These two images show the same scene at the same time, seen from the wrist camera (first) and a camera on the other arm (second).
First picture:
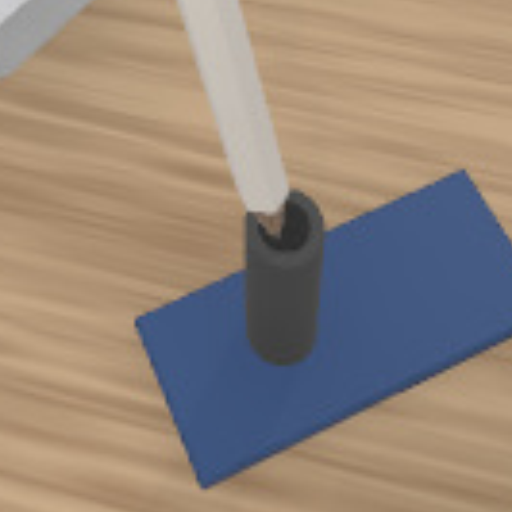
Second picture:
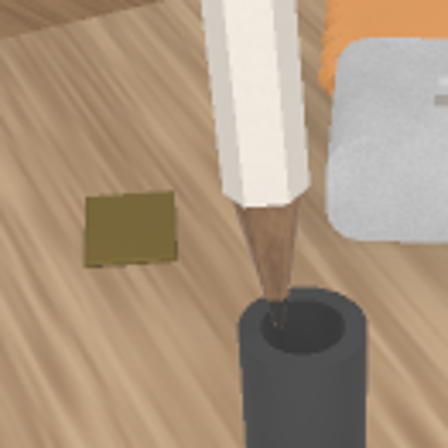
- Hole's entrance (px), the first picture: (284, 226)
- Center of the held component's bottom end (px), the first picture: (277, 238)
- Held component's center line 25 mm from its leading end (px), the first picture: (254, 158)
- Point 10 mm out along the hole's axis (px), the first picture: (285, 198)
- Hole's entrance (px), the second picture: (302, 326)
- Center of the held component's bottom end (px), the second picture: (279, 327)
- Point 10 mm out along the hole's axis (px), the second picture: (301, 247)
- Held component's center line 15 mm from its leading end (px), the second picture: (266, 194)
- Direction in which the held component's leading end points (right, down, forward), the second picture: [0.08, 0.82, 0.57]
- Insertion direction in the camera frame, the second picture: [0.03, 0.73, 0.69]
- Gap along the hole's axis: 0.2 mm
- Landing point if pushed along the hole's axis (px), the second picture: (279, 328)
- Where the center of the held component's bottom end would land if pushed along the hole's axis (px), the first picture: (277, 238)
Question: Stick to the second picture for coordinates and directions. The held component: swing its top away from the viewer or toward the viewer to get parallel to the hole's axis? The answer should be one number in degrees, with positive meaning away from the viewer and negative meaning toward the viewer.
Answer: -9
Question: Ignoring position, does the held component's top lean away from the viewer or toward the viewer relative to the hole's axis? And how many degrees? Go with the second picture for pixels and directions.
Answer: Away, 9°
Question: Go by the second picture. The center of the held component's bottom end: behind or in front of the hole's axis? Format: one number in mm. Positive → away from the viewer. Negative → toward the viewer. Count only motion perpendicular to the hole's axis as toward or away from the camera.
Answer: -0.2
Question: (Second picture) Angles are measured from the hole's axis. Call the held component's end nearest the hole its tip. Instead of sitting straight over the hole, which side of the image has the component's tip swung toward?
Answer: Right
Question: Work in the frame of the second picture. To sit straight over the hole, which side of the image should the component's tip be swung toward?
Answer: Left
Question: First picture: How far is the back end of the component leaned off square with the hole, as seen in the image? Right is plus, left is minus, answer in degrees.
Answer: -9°
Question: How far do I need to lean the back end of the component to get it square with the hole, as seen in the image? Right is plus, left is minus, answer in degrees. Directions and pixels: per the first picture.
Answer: 9°
